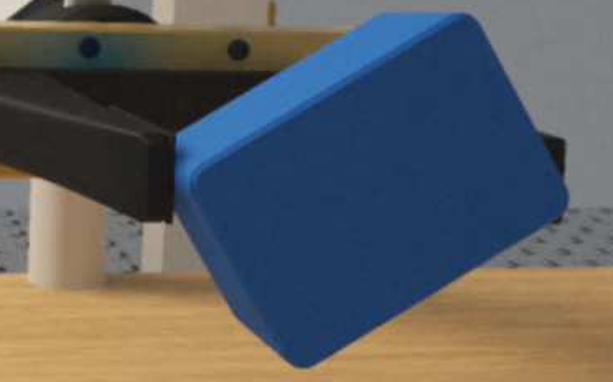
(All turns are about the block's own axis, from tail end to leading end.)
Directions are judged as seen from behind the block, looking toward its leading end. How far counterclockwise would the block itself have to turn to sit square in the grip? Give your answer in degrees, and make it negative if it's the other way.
31

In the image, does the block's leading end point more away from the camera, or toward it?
toward

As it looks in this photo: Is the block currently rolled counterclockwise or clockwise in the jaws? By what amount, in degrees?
counterclockwise, 31 degrees

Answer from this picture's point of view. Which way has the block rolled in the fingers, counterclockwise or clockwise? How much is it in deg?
counterclockwise, 31 degrees

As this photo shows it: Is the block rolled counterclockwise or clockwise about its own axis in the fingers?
counterclockwise
